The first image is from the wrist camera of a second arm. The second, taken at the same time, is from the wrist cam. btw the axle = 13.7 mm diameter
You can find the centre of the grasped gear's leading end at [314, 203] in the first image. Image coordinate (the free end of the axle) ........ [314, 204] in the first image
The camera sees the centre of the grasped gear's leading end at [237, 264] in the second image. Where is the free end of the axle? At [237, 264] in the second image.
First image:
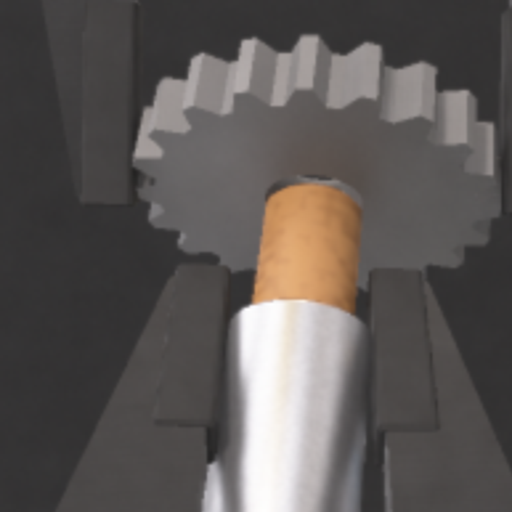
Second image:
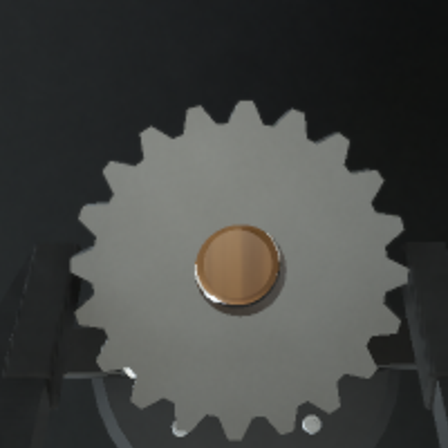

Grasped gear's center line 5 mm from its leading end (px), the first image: [317, 174]
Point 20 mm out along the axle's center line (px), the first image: [327, 93]
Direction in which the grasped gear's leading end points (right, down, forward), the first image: [-0.09, 0.81, -0.57]
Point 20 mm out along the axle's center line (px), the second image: [245, 279]
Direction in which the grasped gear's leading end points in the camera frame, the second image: [-0.04, 0.00, 1.00]
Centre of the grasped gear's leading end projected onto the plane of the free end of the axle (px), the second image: [237, 264]
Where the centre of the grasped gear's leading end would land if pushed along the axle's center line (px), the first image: [314, 204]
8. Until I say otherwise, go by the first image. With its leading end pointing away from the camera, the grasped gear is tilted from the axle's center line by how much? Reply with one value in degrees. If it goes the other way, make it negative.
0
